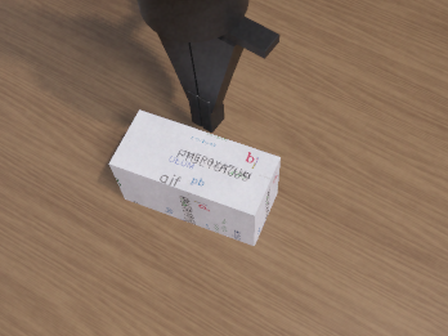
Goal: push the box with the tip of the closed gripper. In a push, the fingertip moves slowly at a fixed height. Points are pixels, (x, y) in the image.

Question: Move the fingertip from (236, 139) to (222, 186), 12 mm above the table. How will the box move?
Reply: It slides, and turns clockwise by about 20° (seen from above).
